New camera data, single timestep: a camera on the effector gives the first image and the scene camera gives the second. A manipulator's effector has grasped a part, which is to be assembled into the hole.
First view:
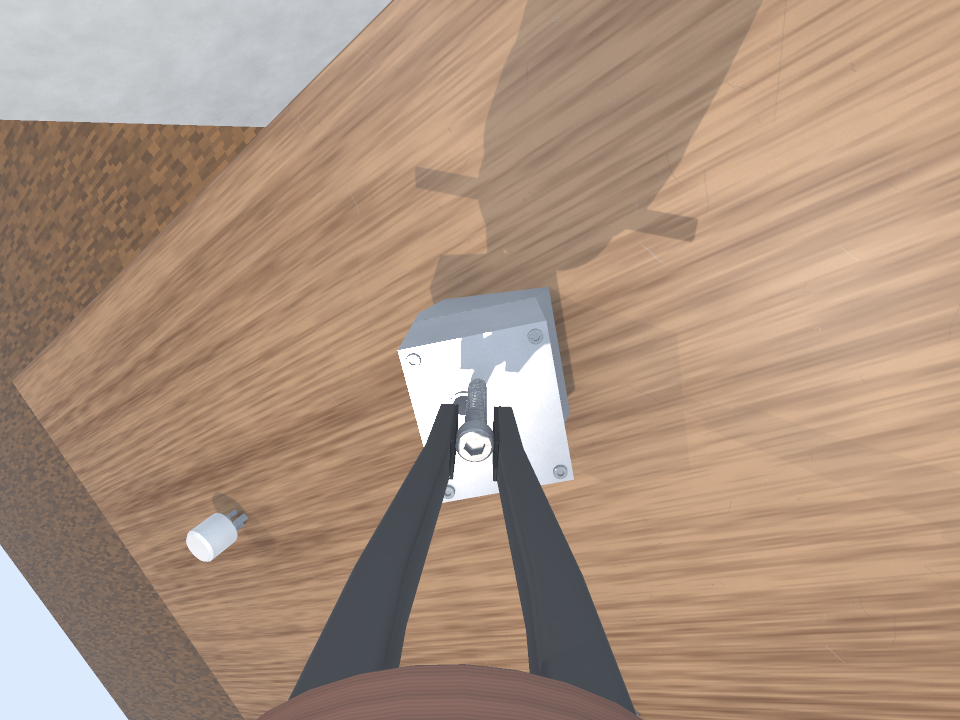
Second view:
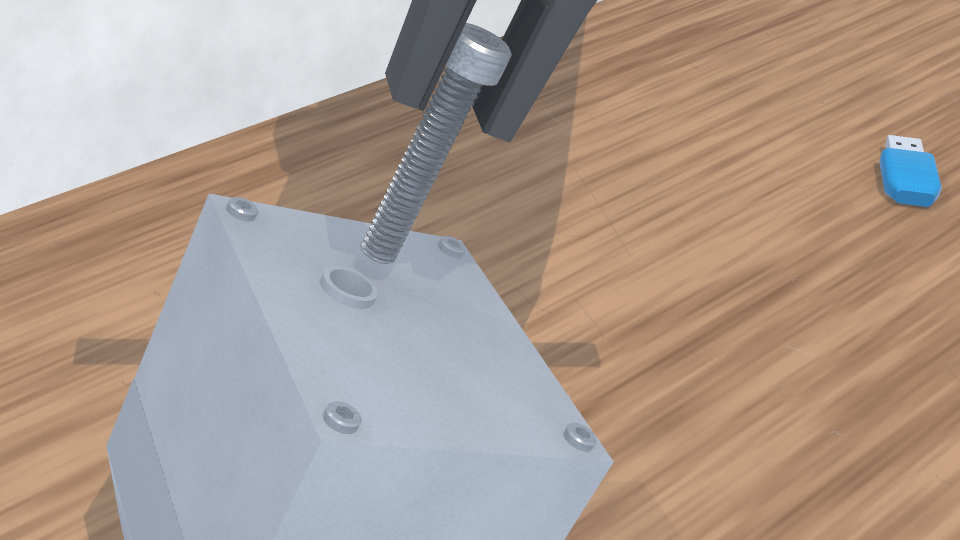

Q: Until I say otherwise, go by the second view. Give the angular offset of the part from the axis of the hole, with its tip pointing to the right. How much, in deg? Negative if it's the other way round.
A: 0
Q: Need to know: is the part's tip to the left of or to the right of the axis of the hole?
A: Right
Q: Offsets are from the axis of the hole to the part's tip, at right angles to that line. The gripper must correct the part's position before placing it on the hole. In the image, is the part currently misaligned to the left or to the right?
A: To the right
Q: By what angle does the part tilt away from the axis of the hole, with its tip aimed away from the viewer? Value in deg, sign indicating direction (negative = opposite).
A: 1
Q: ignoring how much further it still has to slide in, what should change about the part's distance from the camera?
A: make it closer
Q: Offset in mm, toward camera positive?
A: -11.2 mm
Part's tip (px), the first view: (477, 386)
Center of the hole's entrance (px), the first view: (463, 405)
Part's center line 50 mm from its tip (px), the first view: (474, 446)
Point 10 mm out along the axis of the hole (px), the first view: (462, 415)
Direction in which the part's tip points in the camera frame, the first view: [0.01, -0.33, 0.94]
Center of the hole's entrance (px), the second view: (351, 282)
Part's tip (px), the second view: (377, 253)
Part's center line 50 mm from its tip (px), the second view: (482, 39)
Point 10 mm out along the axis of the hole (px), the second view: (370, 241)
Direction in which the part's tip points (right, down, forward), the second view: [-0.43, 0.79, 0.44]
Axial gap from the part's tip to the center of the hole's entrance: 2.9 mm
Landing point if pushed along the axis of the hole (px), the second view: (371, 264)
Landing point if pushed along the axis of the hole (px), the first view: (477, 384)
